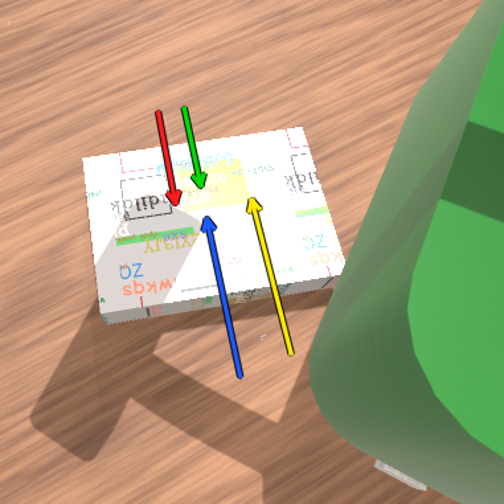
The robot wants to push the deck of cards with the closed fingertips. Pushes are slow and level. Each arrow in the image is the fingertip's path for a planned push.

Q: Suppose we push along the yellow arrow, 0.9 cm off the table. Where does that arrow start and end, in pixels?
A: From (291, 353) to (251, 199)

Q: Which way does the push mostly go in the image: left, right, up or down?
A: up

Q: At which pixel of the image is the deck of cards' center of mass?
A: (207, 222)

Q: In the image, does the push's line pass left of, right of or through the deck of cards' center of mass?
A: Right of it

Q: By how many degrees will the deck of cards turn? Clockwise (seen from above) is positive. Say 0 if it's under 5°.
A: -43
